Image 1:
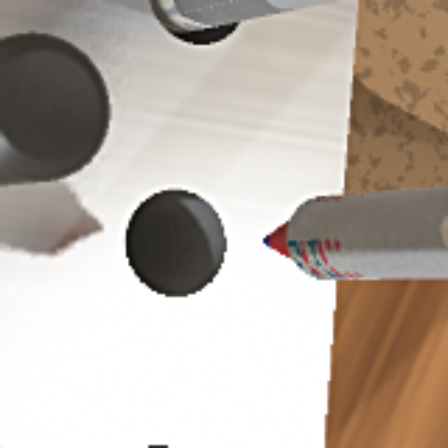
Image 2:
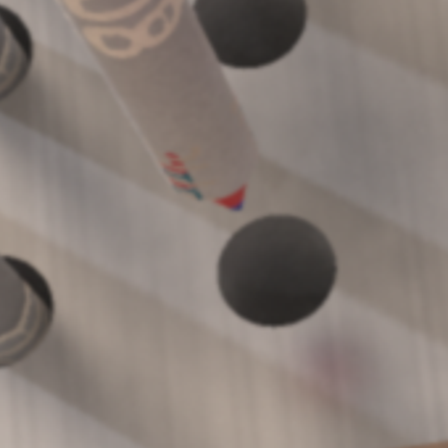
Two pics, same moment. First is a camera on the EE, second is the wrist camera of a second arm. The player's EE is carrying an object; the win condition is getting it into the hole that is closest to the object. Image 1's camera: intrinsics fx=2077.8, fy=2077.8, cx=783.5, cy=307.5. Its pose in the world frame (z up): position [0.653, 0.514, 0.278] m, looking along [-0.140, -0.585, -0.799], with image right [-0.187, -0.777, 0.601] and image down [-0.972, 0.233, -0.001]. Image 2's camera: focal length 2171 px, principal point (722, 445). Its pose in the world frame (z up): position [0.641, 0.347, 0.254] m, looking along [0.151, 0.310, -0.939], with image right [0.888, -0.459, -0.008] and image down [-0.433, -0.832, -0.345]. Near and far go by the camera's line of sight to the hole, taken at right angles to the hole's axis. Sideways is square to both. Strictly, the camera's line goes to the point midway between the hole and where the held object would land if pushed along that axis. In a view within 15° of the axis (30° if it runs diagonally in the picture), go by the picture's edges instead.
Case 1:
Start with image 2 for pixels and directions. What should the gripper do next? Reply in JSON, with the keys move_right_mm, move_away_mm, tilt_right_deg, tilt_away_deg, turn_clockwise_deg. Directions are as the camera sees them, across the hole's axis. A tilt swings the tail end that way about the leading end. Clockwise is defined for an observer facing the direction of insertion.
{"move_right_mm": 0.2, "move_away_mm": 0.7, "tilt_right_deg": 0, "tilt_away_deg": 0, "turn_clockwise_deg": 0}
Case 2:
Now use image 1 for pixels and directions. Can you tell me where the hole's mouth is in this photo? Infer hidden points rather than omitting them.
(176, 243)
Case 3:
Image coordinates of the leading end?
(266, 241)
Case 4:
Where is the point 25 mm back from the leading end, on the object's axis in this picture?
(409, 233)
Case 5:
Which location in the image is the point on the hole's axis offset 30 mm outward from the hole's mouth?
(329, 237)
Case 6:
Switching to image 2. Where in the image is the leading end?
(237, 207)
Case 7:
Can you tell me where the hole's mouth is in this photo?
(276, 270)
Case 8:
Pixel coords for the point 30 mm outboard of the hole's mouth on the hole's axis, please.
(201, 136)
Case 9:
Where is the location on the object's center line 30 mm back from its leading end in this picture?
(148, 44)
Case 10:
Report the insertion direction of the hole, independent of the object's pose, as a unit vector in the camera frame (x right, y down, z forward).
[0.00, 0.26, 0.96]
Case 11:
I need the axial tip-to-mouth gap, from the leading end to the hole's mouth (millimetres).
17 mm
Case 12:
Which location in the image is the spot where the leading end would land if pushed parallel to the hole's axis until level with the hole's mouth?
(277, 277)
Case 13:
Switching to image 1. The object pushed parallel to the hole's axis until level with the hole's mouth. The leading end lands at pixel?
(183, 244)
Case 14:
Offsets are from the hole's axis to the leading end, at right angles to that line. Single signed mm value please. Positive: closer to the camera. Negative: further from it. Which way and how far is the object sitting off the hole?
-1
